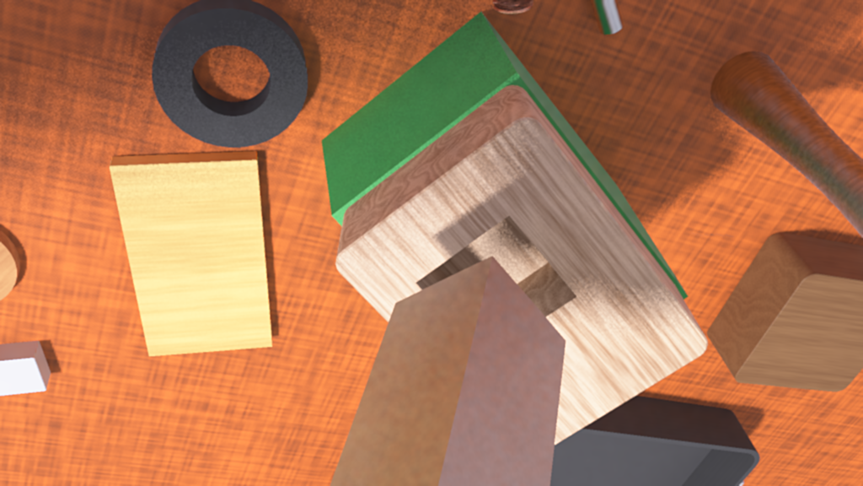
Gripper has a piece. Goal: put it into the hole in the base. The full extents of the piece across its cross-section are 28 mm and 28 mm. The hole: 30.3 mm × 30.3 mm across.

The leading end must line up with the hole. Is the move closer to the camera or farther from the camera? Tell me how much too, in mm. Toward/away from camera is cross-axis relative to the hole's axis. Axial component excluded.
farther, 8.5 mm
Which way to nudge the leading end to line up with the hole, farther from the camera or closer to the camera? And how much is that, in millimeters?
farther, 8.5 mm
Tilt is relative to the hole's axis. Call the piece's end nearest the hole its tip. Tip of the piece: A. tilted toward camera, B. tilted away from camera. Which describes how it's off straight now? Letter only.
A
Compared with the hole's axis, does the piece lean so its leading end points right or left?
right
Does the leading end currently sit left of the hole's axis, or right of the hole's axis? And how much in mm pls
left, 5.4 mm
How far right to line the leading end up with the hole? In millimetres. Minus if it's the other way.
5.4
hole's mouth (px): (496, 289)
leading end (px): (479, 321)
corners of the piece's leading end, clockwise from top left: (395, 302), (492, 255), (566, 340), (468, 378)
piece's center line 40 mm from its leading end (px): (446, 466)
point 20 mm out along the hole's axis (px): (504, 331)
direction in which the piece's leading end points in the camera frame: [0.21, -0.61, 0.76]
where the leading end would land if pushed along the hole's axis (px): (471, 264)
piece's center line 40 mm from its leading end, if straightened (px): (496, 438)
